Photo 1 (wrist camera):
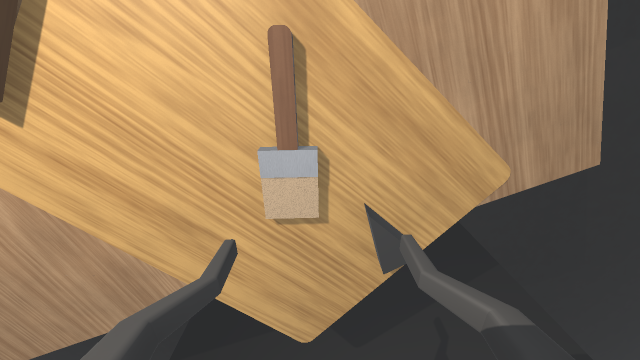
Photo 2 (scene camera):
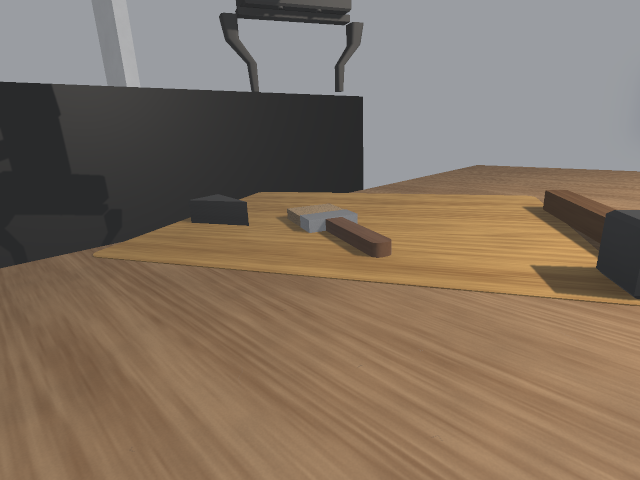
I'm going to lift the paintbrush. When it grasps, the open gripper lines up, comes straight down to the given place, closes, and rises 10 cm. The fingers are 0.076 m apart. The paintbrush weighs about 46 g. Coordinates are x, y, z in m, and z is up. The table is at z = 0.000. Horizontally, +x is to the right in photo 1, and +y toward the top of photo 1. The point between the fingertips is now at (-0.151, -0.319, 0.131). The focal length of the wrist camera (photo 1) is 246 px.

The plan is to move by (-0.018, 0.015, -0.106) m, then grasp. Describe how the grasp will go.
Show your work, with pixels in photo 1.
Open fingertips: (249, 150) and (341, 147)
Their height above the table: 0.025 m
Way in: clear.
Between the pads: nothing. They close 0.012 m short of it.
Answer: The fingers miss it, and close on air.
